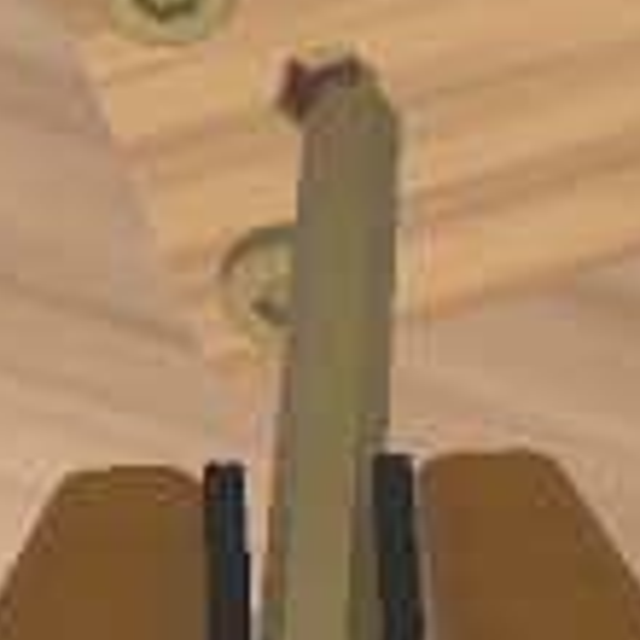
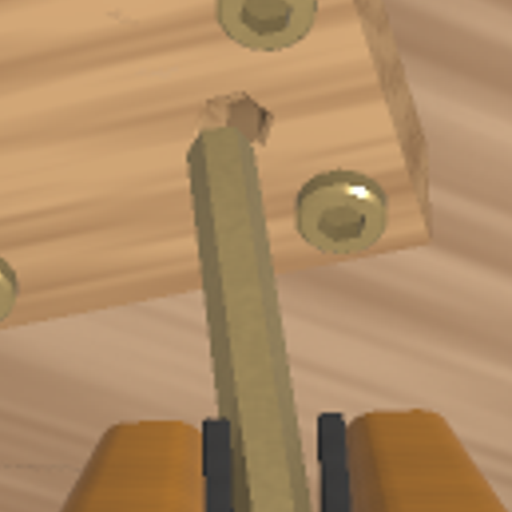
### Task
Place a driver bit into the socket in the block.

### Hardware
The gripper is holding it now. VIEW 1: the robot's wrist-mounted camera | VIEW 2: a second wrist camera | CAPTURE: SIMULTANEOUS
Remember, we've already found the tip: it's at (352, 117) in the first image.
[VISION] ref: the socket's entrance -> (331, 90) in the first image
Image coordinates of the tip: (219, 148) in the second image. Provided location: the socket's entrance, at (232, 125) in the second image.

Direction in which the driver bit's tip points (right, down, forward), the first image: [0.05, -0.62, 0.79]
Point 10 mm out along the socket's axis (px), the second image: (226, 218)
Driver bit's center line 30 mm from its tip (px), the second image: (264, 463)
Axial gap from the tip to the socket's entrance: 2.5 mm
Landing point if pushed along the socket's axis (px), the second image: (221, 125)
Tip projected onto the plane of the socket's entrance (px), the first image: (347, 89)
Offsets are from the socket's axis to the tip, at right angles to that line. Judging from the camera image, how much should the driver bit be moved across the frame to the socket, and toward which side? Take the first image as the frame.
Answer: 0.8 mm toward the left
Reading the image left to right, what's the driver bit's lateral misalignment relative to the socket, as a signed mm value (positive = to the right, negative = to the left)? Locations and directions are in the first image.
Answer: +0.8 mm
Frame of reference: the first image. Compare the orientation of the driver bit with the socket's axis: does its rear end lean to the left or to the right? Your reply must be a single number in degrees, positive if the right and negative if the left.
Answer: -7.6
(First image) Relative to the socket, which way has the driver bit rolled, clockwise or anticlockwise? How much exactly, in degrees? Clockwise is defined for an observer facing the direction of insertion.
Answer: Clockwise, 14.6 deg
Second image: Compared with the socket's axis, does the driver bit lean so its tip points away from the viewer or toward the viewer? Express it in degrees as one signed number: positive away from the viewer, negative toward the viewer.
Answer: 0.7
